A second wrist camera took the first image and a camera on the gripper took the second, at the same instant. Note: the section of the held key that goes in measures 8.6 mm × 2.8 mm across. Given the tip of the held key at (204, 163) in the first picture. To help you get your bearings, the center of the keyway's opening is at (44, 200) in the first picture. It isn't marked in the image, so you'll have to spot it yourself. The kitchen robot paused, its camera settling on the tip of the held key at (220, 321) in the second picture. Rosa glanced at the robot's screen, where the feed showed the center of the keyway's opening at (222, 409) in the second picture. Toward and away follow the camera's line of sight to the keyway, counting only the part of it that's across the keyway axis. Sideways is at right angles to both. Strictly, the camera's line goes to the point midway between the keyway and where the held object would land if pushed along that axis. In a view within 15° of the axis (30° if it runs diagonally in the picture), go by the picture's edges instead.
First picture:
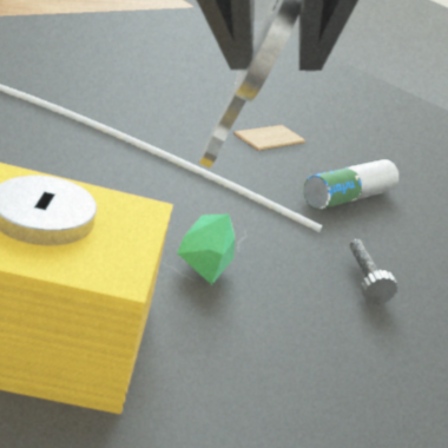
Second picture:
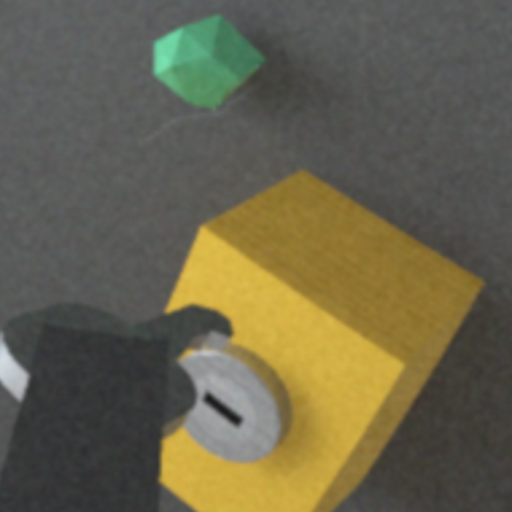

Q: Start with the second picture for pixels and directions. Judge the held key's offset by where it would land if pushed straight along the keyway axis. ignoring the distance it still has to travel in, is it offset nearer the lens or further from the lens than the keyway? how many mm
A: nearer the lens, 32.0 mm

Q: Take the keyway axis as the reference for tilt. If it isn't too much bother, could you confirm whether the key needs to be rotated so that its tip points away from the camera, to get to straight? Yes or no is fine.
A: No

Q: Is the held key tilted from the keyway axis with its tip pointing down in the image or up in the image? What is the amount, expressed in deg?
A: Down, 4°

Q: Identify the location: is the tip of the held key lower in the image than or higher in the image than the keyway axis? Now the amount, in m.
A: Higher, 0.0124 m
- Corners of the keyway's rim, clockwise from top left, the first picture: (43, 190), (57, 193), (46, 211), (32, 208)
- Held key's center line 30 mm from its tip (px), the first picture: (265, 44)
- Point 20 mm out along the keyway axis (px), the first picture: (52, 123)
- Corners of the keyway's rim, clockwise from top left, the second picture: (206, 389), (244, 418), (238, 428), (201, 400)
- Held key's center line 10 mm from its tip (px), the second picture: (184, 337)
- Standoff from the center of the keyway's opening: 0.0195 m
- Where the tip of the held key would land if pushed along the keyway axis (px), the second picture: (289, 275)
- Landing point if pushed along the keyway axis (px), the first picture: (187, 234)
